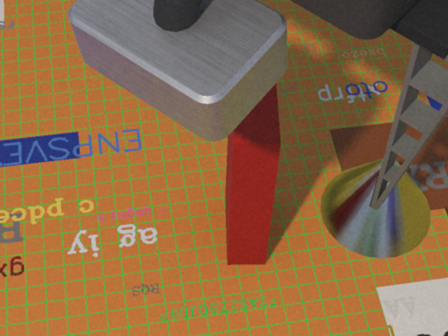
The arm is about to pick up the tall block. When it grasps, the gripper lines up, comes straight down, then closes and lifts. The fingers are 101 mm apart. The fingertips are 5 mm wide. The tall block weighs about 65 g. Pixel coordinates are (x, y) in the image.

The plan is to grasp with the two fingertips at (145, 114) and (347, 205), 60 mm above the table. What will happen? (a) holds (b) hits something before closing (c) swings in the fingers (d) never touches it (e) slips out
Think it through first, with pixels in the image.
Way in: clear.
The fingers overlap it by 38 mm from their tips.
Width at the pads: 26 mm
Once gripped, the pads press on it about 15° from head-on.
Weight: about 65 g
Center of mass: (249, 174), 1 mm horizontally from the middle of where it's gripped
The pads can hold that.
Answer: a
